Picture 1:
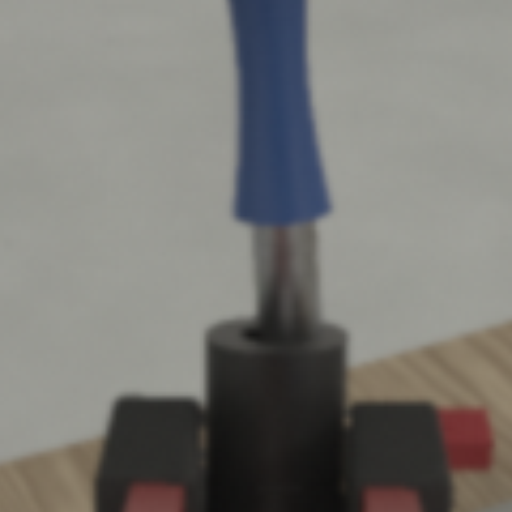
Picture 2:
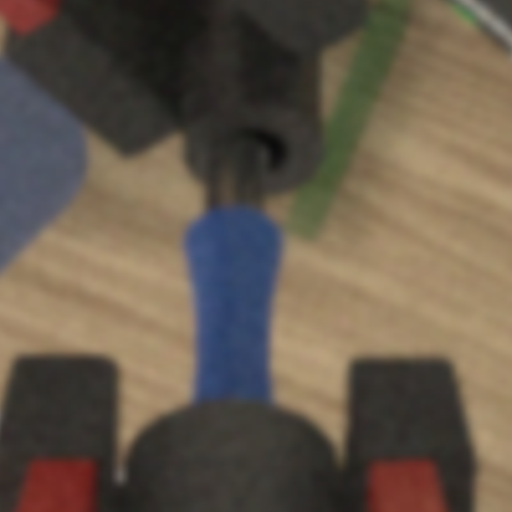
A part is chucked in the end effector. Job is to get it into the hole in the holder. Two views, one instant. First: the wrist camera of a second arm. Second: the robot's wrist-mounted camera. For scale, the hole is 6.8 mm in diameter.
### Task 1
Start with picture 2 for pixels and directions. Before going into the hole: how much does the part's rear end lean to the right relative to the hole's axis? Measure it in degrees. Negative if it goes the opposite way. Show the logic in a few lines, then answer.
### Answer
Leading end at (234, 156)
30 mm back along its center line: (232, 397)
If it were straight, that would be at (232, 427)
The difference has a component of 0.1 px to the right
At about 12.15 px/mm, that's 0.1 / 12.15 = 0.0 mm
Its rear end leans asin(0.0 / 30) = 0° that way
Answer: 0
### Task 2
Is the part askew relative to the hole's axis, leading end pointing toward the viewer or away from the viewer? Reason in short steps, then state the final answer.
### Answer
Leading end at (234, 156)
30 mm back along its center line: (232, 397)
If it were straight, that would be at (232, 427)
The difference has a component of 27.4 px toward the viewer
At about 6.81 px/mm, that's 27.4 / 6.81 = 4.0 mm
Its rear end leans asin(4.0 / 30) = 8° that way, so its leading end points away from the viewer
Answer: away
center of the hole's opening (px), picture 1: (276, 334)
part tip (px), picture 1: (290, 332)
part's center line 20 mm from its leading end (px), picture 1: (275, 120)
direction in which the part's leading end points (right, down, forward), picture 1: [0.06, 0.97, 0.22]
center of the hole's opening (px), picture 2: (252, 152)
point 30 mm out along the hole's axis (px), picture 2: (252, 422)
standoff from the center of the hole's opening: 0.5 mm
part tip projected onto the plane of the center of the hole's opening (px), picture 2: (234, 152)
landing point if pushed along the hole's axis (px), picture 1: (290, 337)
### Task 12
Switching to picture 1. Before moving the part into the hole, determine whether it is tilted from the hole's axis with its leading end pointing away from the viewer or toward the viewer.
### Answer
away
